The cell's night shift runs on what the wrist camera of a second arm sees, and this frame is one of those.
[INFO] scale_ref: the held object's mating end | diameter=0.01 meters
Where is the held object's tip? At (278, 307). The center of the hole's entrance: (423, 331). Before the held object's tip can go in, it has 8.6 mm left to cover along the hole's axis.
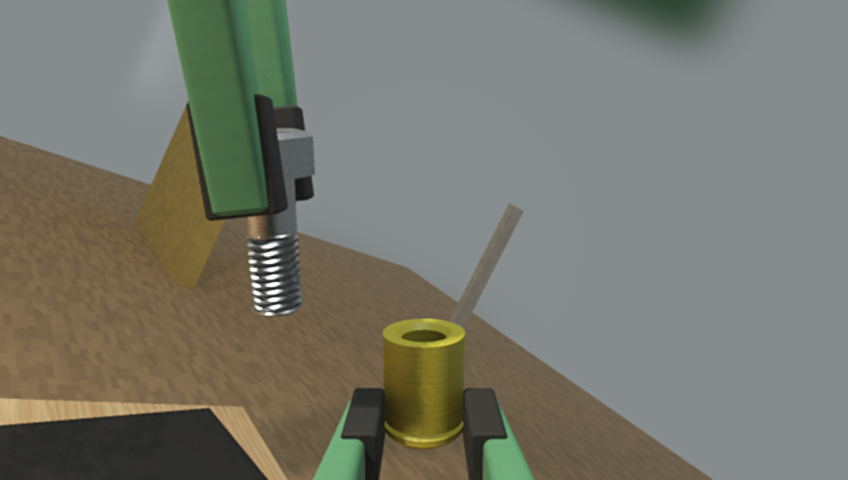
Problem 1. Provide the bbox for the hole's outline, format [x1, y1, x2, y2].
[401, 324, 446, 340]
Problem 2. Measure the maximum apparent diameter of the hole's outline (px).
45 px
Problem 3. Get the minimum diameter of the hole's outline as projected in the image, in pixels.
16 px
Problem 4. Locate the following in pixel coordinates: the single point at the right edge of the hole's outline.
(446, 330)
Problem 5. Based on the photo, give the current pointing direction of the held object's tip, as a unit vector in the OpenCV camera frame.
[0.00, 0.96, 0.27]
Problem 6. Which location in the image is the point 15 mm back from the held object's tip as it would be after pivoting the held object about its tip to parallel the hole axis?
(274, 235)
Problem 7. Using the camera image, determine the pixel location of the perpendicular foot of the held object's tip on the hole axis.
(423, 294)
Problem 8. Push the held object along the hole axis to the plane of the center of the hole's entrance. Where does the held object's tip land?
(280, 347)
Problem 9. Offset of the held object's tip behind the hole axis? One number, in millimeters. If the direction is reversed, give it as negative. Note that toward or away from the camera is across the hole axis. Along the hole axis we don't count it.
-5.2
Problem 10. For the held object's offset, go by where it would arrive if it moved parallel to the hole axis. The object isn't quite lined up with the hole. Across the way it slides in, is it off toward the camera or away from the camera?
toward
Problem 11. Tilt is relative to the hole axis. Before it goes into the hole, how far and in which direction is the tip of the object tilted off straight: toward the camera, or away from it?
6° away from the camera
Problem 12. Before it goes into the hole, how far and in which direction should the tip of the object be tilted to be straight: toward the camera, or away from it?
6° toward the camera
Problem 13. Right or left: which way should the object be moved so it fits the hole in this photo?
right
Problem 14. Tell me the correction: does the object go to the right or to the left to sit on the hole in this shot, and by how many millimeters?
To the right, 30.7 millimeters
